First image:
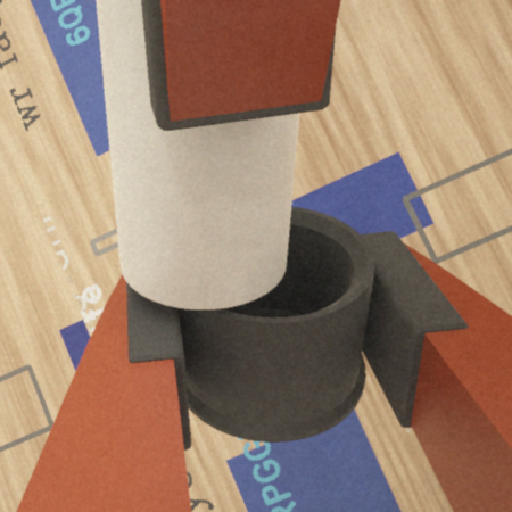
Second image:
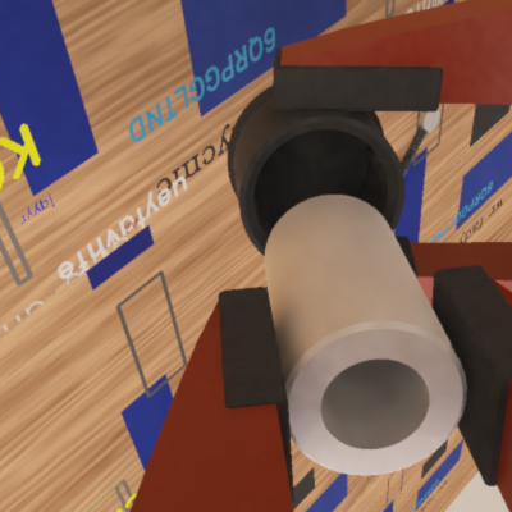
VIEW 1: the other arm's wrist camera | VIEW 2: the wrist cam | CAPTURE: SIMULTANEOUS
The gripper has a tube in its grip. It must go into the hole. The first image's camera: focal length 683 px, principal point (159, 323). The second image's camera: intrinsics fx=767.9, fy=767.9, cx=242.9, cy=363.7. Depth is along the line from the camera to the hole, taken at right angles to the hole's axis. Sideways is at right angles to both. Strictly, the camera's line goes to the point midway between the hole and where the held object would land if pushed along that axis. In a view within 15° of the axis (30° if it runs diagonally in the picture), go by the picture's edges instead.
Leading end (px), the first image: (202, 259)
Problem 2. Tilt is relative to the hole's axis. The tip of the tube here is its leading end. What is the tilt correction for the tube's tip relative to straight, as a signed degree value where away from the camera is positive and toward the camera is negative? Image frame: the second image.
-3°
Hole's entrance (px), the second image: (322, 200)
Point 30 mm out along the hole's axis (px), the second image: (346, 260)
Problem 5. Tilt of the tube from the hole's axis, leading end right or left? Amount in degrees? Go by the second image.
Right, 1 degree
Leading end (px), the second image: (329, 257)
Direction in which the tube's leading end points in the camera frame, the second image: [-0.02, -0.51, 0.86]
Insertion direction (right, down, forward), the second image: [-0.06, -0.55, 0.84]
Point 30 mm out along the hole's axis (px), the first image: (276, 95)
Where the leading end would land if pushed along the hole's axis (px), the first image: (203, 270)
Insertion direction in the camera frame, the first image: [0.08, 0.75, 0.65]
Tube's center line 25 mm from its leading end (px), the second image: (345, 308)
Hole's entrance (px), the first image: (271, 257)
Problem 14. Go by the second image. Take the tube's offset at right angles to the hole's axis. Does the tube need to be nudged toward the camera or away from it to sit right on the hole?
Toward it
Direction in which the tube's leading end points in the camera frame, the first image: [0.04, 0.78, 0.62]
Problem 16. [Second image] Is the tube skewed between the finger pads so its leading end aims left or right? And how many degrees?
Right, 2 degrees
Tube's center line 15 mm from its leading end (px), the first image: (202, 181)
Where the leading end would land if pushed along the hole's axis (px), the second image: (328, 253)
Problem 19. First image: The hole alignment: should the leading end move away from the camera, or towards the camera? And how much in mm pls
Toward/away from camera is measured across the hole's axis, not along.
Away, 4 mm
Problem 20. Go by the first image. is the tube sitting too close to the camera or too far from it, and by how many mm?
too close to the camera, 4 mm
